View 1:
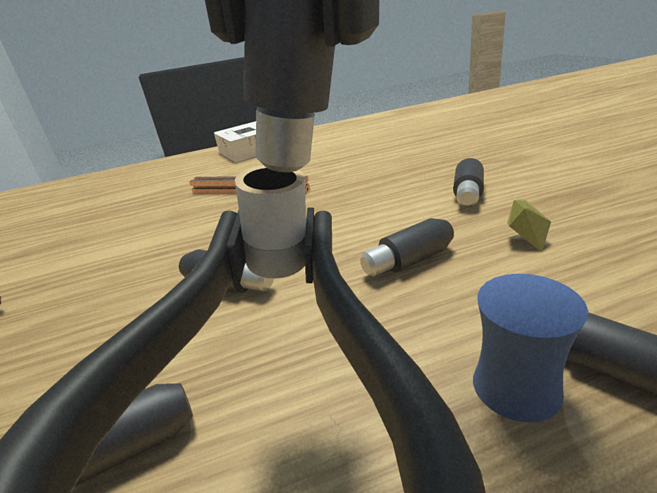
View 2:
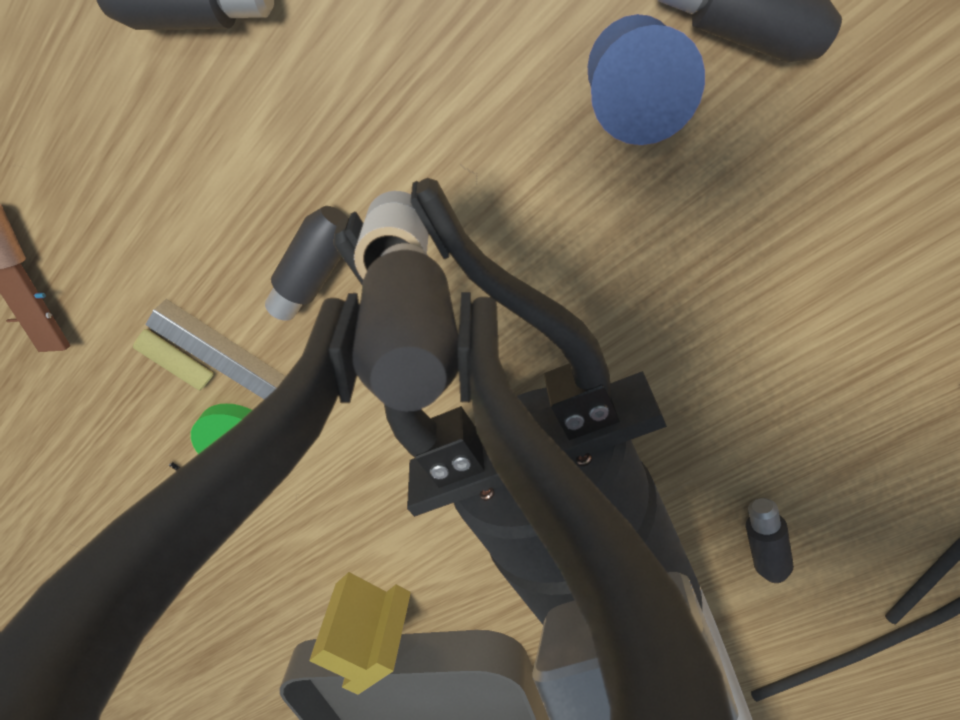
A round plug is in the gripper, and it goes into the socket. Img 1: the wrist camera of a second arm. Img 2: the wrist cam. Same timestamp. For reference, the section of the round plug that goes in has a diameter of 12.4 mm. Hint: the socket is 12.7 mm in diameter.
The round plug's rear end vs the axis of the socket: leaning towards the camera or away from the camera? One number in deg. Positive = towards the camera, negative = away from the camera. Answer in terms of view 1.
-2
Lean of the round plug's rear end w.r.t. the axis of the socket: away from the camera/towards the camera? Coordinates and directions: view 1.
away
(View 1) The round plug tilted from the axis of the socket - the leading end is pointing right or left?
left
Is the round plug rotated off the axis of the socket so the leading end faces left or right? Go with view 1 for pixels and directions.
left
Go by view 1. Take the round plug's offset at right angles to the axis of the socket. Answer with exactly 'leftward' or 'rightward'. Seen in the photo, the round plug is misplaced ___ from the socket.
rightward
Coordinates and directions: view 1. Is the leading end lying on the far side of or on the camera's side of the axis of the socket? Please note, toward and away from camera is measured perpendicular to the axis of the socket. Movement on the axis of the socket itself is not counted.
camera's side
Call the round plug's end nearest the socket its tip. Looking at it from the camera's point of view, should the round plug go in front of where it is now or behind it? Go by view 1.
behind
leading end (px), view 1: (282, 165)
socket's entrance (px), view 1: (270, 178)
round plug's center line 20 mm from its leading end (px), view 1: (288, 71)
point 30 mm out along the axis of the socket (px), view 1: (258, 37)
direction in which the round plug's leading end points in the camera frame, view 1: [-0.12, 0.85, 0.51]
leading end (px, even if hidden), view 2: (405, 267)
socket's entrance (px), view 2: (390, 260)
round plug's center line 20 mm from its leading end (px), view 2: (406, 302)
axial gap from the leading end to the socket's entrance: 4.0 mm
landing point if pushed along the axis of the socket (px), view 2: (406, 259)
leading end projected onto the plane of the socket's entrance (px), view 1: (283, 181)
